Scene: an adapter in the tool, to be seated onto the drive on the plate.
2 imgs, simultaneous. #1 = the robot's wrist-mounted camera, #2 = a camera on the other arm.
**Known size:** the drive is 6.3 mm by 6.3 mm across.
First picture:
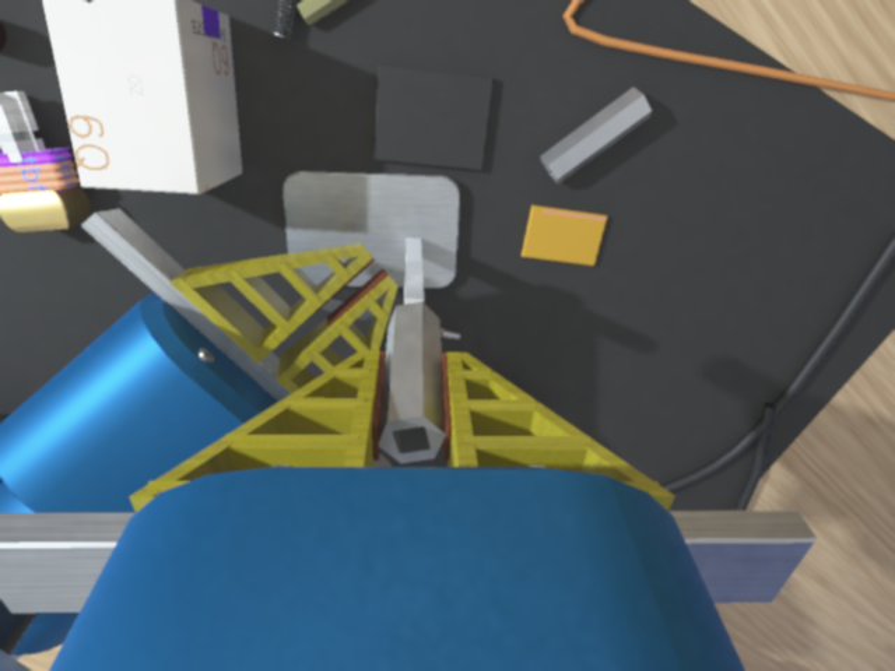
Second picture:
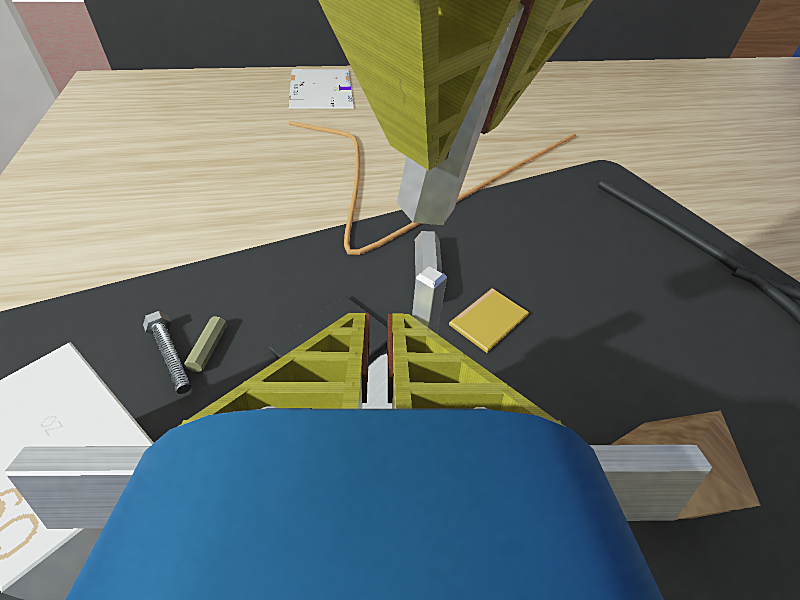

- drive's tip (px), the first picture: (414, 309)
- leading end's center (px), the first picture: (413, 322)
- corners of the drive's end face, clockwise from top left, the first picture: (405, 301), (422, 301), (422, 317), (405, 317)
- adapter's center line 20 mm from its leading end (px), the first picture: (413, 367)
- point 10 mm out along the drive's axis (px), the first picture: (414, 322)
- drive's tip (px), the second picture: (431, 274)
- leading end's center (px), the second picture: (425, 206)
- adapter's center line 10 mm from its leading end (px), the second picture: (434, 172)
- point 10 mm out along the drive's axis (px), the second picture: (435, 245)
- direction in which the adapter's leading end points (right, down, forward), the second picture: [-0.18, 0.59, 0.79]
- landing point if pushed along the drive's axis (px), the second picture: (419, 267)
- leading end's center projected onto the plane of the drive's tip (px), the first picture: (413, 296)

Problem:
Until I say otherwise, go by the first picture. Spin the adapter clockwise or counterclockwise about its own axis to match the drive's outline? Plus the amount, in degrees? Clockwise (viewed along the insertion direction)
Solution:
13 deg clockwise

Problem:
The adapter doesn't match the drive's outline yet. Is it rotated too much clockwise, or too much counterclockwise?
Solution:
It's rotated too much counterclockwise.

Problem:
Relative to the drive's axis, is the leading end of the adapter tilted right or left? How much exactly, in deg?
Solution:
1 deg right

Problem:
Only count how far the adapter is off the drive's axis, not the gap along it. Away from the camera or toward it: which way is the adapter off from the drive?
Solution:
toward

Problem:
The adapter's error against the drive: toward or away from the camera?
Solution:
Toward

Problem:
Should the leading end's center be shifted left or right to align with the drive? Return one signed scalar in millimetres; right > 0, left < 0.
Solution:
0

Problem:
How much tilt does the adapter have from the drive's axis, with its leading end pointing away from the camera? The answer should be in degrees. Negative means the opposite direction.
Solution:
-9

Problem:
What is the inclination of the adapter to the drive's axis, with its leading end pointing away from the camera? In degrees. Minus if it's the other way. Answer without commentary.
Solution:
-9

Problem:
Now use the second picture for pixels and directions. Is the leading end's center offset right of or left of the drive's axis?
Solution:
left

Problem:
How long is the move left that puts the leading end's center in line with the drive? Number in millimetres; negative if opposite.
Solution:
-4
